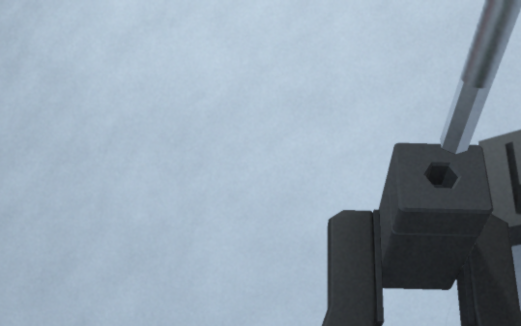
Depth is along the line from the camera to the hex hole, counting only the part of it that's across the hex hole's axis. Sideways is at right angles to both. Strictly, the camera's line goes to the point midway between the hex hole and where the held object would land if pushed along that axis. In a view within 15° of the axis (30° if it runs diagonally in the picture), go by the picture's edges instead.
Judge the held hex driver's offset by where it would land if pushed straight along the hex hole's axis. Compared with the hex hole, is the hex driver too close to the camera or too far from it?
Too close
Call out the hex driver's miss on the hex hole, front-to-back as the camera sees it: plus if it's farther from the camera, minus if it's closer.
-1.2 mm
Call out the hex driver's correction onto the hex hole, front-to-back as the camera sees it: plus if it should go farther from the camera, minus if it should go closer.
+1.2 mm
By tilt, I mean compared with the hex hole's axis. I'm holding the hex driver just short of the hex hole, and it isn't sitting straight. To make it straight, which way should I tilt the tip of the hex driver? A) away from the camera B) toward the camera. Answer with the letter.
A
